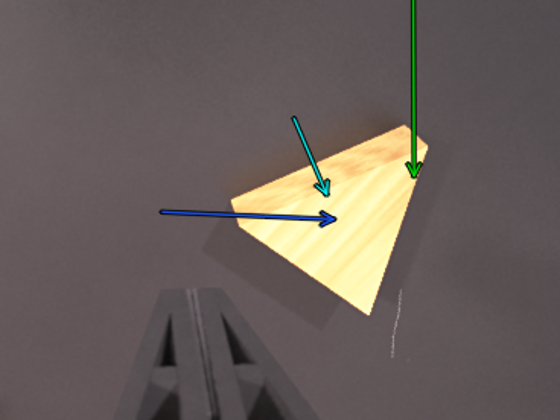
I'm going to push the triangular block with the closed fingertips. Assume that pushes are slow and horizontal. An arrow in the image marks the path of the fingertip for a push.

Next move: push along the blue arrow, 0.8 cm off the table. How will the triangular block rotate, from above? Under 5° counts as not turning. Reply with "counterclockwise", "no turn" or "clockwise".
no turn
